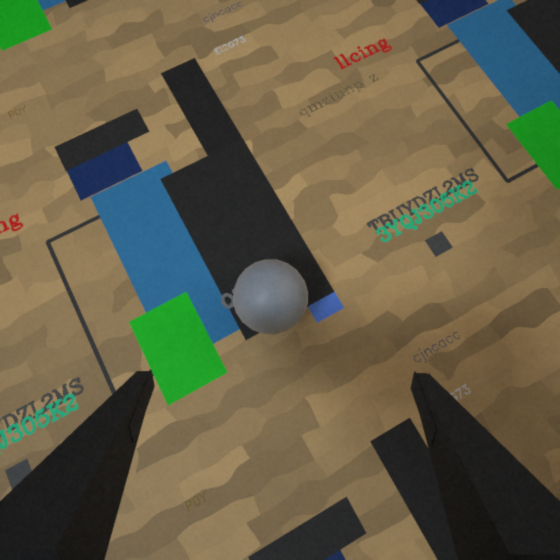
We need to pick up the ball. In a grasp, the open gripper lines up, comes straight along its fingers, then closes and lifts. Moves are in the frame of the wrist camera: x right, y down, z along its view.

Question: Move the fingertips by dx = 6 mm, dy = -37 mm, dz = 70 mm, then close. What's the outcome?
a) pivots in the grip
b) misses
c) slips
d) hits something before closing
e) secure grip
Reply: c

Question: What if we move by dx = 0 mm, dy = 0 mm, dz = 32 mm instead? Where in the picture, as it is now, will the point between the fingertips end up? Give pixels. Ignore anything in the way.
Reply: [282, 361]

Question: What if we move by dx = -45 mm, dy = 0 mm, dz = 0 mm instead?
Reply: [152, 378]

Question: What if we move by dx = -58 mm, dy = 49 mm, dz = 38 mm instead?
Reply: [148, 471]
